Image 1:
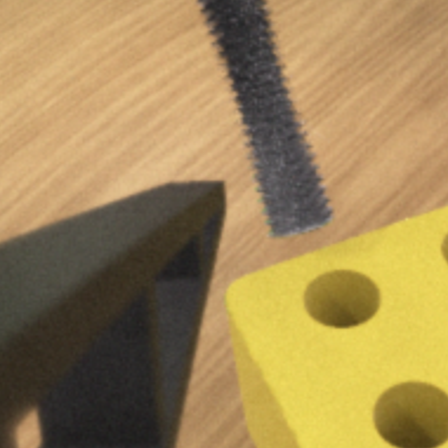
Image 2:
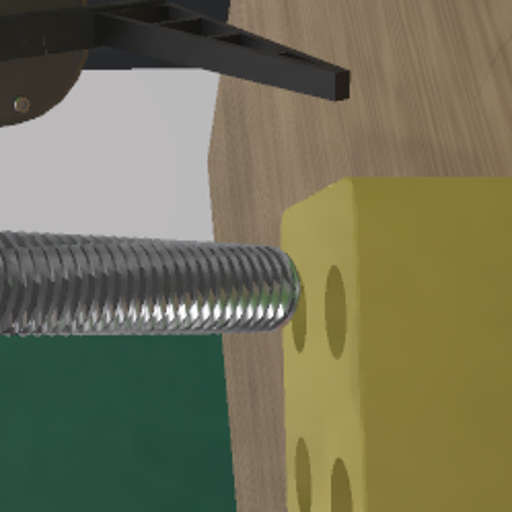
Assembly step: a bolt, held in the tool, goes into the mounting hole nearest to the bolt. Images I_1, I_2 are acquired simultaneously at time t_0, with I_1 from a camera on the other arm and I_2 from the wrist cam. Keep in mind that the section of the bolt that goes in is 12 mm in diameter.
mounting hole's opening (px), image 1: (342, 298)
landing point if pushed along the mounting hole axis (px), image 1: (305, 271)
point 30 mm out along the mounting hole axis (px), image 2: (123, 311)
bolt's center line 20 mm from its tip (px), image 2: (158, 286)
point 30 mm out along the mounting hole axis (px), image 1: (338, 165)
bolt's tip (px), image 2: (269, 288)
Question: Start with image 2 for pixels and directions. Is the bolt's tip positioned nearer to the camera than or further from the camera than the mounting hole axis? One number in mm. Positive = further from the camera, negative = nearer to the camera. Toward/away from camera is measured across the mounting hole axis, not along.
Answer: -8.3
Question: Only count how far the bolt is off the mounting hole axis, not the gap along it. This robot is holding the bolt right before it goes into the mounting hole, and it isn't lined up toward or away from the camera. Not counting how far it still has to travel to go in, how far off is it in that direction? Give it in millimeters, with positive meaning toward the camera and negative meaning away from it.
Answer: +8.3 mm
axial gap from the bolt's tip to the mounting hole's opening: 10.6 mm
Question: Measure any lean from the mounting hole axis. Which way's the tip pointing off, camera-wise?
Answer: Away from the camera.
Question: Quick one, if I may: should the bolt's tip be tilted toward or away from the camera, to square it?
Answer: Toward
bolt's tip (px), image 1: (302, 229)
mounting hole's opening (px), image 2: (335, 312)
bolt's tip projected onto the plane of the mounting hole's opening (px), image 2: (348, 288)
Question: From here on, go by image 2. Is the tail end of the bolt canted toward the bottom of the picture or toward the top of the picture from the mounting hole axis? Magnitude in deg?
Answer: 0°
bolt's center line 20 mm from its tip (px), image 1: (267, 114)
